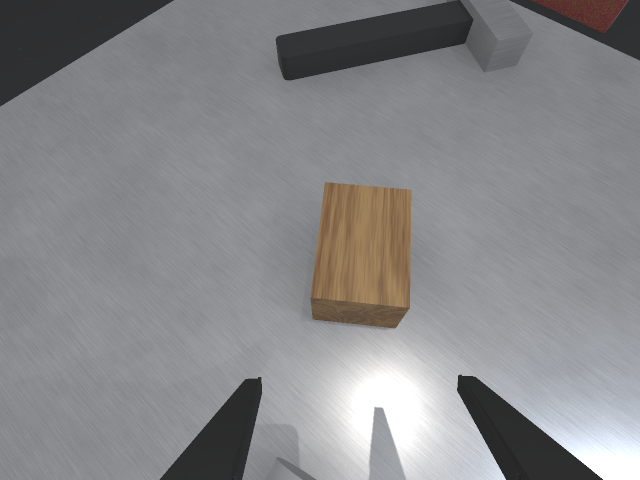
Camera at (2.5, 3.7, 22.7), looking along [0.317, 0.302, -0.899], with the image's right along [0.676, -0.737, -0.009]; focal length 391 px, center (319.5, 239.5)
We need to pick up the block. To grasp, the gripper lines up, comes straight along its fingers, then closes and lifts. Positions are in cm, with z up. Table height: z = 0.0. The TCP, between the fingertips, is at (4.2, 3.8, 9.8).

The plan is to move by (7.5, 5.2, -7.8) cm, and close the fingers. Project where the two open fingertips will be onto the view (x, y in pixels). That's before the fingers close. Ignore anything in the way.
(310, 237) and (414, 235)

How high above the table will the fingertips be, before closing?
2.0 cm

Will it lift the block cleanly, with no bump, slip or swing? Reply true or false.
true
